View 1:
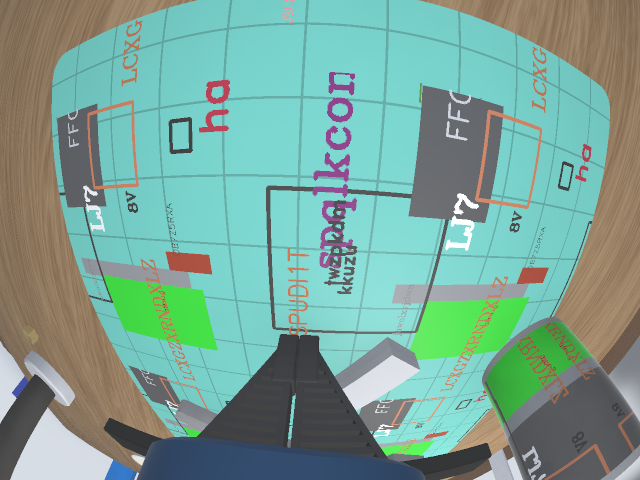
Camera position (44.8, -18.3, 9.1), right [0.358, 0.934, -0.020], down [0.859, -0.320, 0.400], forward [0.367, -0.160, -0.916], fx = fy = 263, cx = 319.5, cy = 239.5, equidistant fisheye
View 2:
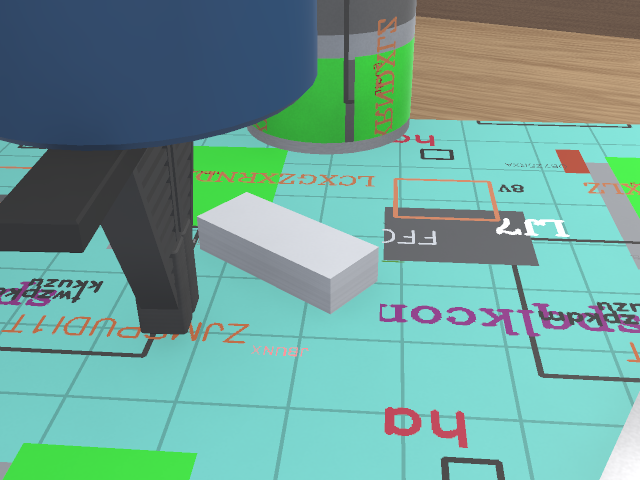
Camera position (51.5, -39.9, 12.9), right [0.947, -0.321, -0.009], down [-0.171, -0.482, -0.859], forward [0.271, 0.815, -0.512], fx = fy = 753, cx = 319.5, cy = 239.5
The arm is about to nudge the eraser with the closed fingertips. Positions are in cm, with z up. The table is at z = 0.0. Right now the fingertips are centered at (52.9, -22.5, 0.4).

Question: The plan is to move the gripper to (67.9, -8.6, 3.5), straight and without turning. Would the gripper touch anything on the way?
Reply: Yes

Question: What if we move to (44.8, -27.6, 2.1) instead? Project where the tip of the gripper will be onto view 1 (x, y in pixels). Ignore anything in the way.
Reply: (103, 244)

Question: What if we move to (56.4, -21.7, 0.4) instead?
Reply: (340, 380)

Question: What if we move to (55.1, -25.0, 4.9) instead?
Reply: (262, 451)
